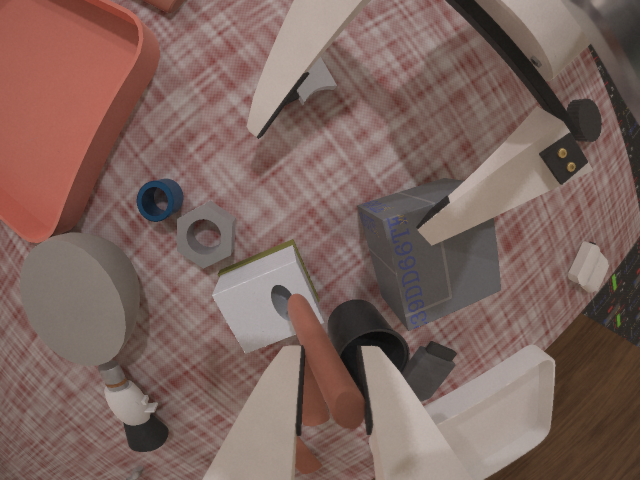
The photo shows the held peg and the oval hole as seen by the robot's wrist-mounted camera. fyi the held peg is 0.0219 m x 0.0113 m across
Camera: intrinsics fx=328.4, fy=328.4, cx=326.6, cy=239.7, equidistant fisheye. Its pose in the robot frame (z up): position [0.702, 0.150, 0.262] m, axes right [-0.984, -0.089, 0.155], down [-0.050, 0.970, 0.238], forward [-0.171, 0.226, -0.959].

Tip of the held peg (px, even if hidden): (300, 312)
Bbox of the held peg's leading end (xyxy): [289, 294, 310, 328]
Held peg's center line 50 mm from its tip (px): (333, 380)
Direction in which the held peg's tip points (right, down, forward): [-0.30, -0.29, 0.91]
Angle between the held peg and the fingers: 17°
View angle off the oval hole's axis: 25°
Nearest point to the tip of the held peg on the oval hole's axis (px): (285, 318)
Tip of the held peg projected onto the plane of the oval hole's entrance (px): (297, 297)
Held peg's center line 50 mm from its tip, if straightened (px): (312, 376)

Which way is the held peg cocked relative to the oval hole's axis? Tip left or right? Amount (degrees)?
Left, 8°

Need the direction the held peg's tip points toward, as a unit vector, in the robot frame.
[0.15, -0.05, -0.99]

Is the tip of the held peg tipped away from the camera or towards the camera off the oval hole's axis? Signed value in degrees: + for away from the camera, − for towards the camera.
-4

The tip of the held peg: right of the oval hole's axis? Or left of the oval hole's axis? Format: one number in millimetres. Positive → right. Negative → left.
+7.2

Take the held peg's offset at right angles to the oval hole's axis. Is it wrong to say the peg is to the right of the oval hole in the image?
No

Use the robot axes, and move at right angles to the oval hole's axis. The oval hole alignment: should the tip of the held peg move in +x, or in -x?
+x

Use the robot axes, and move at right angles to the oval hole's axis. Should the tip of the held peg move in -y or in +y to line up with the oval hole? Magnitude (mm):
+y, 3.4 mm

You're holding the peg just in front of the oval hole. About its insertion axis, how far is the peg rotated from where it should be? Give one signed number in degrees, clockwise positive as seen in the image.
+5°

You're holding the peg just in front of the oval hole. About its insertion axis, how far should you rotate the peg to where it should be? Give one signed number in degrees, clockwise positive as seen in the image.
-5°

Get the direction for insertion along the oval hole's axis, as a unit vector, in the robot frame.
[0.00, 0.00, -1.00]

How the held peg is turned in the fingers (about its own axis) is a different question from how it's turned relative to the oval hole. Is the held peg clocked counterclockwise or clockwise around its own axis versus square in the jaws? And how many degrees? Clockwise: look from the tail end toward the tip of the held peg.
Counterclockwise, 17°

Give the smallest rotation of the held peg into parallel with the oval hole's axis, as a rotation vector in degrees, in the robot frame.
[3, 9, 0]

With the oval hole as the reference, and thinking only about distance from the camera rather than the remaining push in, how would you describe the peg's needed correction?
Further from the camera
